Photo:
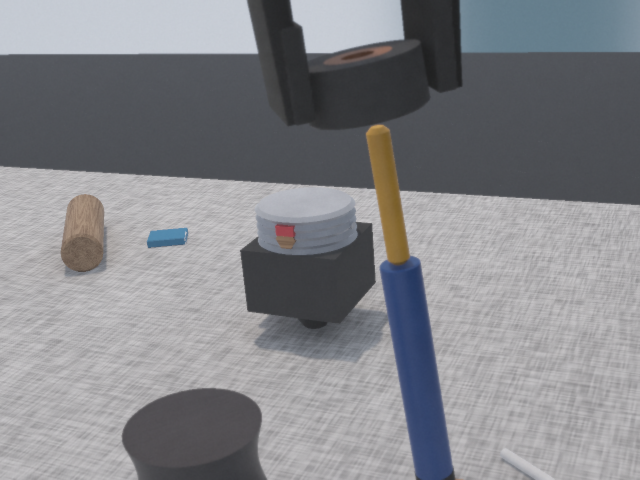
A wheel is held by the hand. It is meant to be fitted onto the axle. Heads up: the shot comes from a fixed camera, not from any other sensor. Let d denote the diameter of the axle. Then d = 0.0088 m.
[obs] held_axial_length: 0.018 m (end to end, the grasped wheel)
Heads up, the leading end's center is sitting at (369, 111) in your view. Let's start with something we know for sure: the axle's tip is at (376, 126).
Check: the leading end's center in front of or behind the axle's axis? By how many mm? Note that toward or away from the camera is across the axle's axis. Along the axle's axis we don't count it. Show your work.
Leading end at (369, 111), axle at (376, 126)
Gap along the axis ≈ 15.1 mm
Pushed straight on, it lands at (377, 158)
Its miss has a component of 30.7 px toward the viewer
Scale that way ≈ 0.68 px/mm
Offset = 30.7 / 0.68 = 45.1 mm
Final answer: 45.1 mm in front
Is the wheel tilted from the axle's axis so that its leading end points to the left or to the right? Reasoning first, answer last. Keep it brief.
Leading end at (369, 111)
10 mm back along its center line: (362, 80)
If it were straight, that would be at (363, 80)
The difference has a component of 1.2 px to the left
At about 3.25 px/mm, that's 1.2 / 3.25 = 0.4 mm
Its tail end leans asin(0.4 / 10) = 2° that way, so its leading end points to the right
Final answer: Right
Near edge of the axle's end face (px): (377, 128)
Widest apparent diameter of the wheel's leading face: 124 px
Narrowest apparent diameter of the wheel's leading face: 26 px
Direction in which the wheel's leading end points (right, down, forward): [0.22, 0.92, 0.33]
